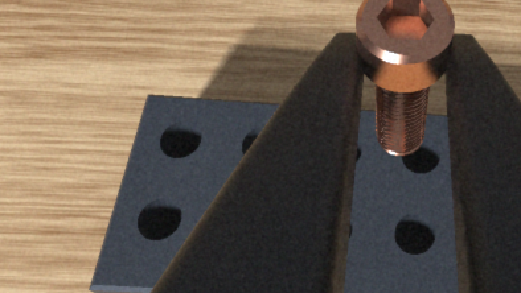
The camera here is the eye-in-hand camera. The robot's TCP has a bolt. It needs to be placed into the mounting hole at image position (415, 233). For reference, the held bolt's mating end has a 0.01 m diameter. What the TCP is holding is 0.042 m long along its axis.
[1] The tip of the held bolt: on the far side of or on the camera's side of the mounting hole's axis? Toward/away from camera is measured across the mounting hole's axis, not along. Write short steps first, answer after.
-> Tip at (400, 134), mounting hole at (415, 233)
Gap along the axis ≈ 43.2 mm
Pushed straight in, it lands at (399, 198)
Its miss has a component of 34.3 px away from the camera
Scale that way ≈ 3.91 px/mm
Offset = 34.3 / 3.91 = 8.8 mm
Final answer: far side
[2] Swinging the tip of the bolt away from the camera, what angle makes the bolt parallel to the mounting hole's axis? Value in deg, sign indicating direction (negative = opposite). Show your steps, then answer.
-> If it were straight, the bolt would be seen about 22° from end-on
It's seen about 25° from end-on
Its tail end leans 25 - 22 = 3° away from the camera, so its tip points towards the camera
Final answer: 3
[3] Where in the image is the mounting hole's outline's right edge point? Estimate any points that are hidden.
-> (435, 234)
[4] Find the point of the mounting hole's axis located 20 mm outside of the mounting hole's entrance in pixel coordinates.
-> (417, 210)
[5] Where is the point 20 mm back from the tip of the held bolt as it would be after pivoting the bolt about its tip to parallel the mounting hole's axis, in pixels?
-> (401, 91)
